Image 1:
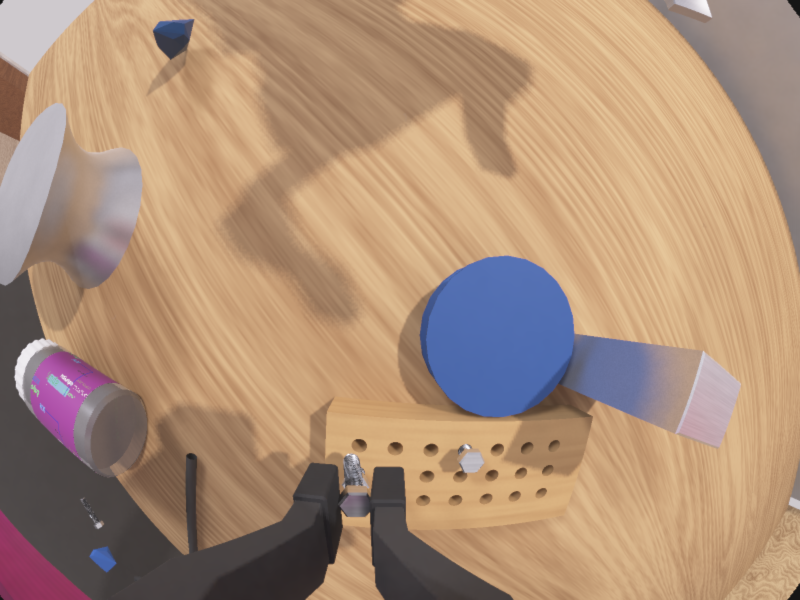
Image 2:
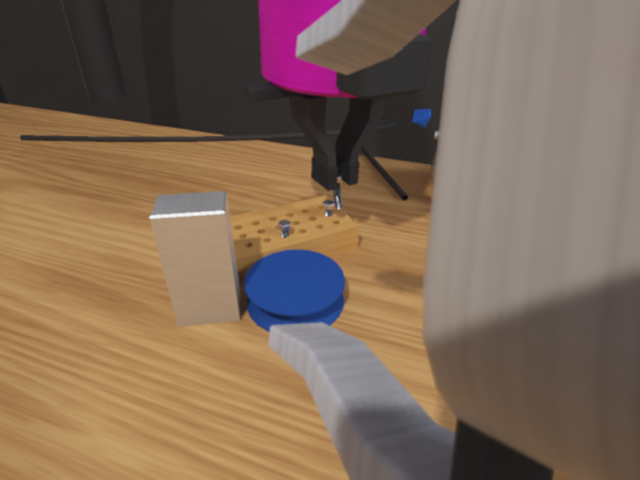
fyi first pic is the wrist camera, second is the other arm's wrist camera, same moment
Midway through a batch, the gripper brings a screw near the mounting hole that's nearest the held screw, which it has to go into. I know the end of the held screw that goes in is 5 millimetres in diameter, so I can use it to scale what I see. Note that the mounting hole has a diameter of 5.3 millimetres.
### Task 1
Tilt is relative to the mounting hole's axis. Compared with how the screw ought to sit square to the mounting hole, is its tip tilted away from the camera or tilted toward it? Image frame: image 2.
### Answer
Away from the camera
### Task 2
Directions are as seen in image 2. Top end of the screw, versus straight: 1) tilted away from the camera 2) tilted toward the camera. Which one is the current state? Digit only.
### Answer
2
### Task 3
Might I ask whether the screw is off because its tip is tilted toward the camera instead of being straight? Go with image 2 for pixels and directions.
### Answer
No
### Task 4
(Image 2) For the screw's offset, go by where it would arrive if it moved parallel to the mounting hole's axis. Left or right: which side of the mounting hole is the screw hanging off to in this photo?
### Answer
right
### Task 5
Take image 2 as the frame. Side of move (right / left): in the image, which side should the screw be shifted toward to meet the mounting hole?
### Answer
Left
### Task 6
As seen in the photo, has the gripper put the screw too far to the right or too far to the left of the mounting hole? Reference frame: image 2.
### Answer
It has put it too far to the right.
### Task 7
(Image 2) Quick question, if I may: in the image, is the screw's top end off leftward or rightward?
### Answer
It is off 7° leftward.
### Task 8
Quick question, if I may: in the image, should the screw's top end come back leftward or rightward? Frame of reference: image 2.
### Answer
It should come back 7° rightward.
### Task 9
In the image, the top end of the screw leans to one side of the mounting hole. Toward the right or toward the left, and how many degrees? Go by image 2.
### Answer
Toward the left, 7°
